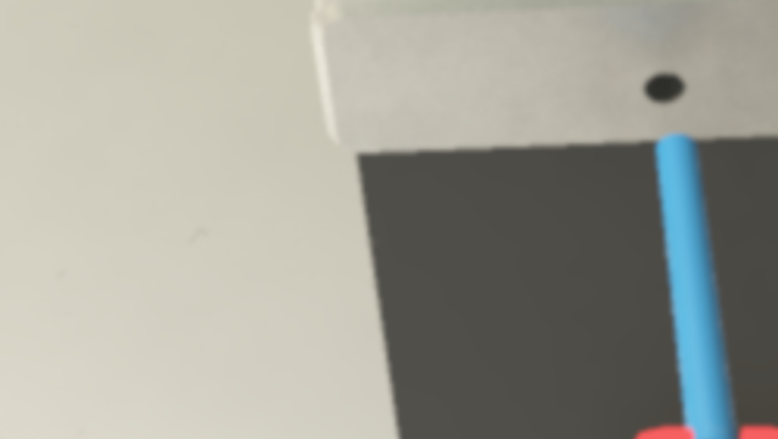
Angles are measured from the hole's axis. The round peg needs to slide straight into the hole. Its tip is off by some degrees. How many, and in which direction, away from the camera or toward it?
2 degrees, toward the camera.
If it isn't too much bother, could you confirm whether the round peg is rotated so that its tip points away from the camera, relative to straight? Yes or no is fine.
No
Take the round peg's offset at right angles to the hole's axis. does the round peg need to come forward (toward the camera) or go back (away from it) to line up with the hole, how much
back, 0.8 mm
